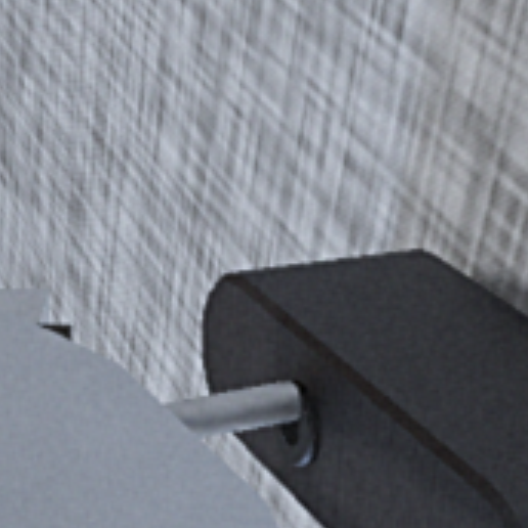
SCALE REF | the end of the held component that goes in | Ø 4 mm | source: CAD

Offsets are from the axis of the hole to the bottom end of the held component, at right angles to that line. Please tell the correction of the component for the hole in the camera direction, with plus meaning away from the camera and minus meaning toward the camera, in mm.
+2.7 mm
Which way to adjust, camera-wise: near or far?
Far.
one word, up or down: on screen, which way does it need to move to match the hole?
down
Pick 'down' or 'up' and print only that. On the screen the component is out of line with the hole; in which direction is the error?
up
